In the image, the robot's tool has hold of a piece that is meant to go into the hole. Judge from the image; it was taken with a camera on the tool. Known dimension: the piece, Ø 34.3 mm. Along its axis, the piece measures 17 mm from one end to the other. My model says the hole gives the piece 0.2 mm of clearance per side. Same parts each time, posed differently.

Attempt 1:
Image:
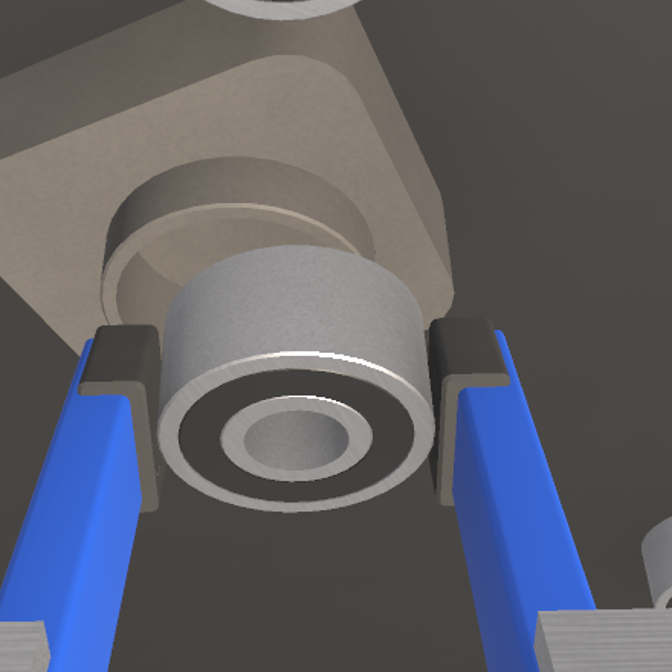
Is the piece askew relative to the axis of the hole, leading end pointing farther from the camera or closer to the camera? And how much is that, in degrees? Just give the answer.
0°
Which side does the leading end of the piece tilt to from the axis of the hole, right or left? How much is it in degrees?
1° left
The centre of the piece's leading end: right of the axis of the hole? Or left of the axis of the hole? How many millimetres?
8 mm right
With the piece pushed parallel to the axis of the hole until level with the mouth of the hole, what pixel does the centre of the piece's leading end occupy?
(293, 280)

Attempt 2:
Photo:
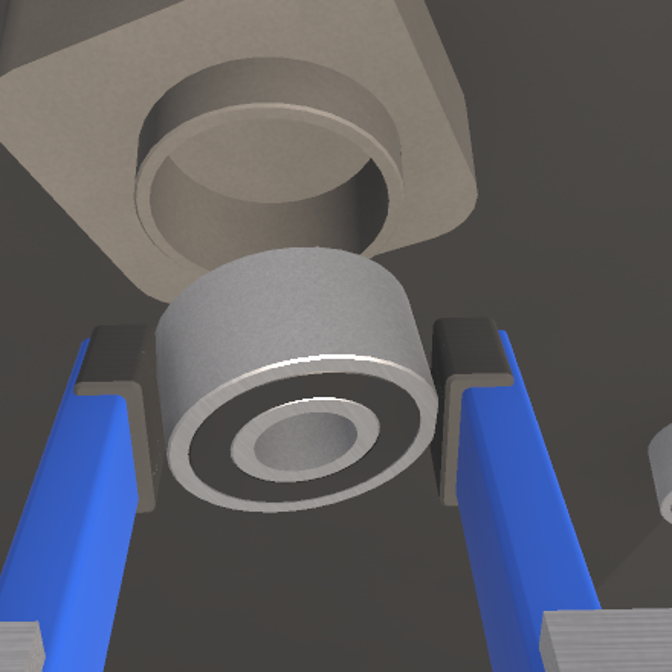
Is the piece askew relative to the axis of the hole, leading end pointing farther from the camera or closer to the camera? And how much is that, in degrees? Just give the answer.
3° farther
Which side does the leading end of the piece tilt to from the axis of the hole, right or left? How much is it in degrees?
9° left
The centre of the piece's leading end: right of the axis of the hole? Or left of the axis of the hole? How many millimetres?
2 mm right
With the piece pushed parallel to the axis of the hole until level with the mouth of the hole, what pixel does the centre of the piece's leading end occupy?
(282, 198)
